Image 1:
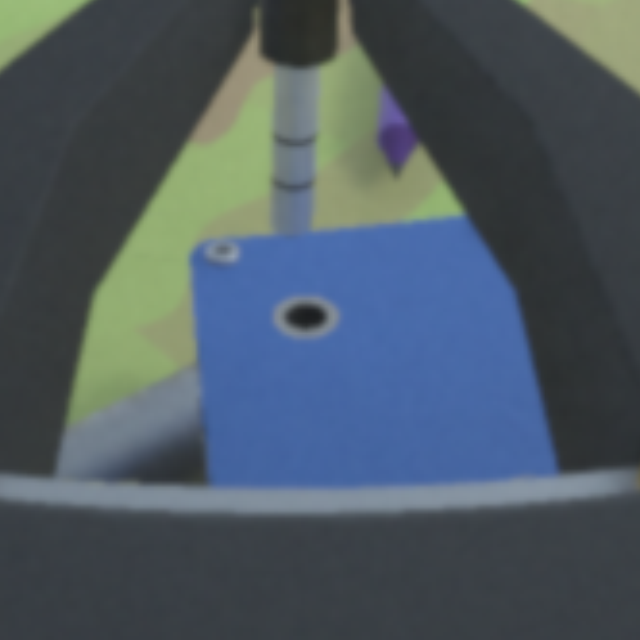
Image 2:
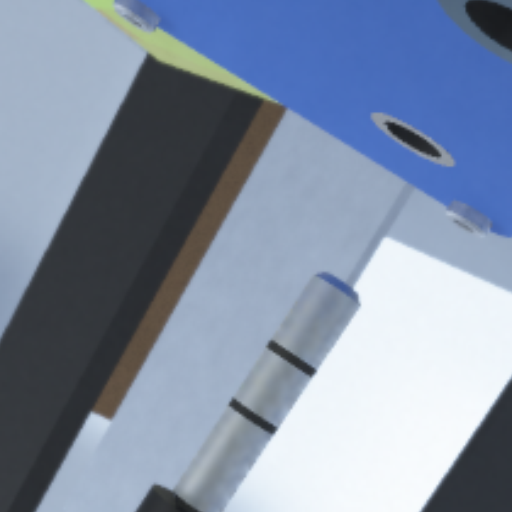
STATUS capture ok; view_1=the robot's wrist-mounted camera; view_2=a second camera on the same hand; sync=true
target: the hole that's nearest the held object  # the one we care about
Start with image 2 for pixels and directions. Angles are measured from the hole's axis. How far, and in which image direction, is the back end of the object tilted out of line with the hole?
2° to the left
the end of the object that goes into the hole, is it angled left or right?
right
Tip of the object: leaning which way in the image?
Right
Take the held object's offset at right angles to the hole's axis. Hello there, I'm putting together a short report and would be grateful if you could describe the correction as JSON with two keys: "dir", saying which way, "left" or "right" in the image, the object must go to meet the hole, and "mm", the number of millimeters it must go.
{"dir": "left", "mm": 1}
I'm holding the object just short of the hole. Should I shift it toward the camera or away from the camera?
I should shift it toward the camera.
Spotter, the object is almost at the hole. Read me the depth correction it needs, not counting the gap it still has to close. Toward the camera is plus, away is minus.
+3 mm
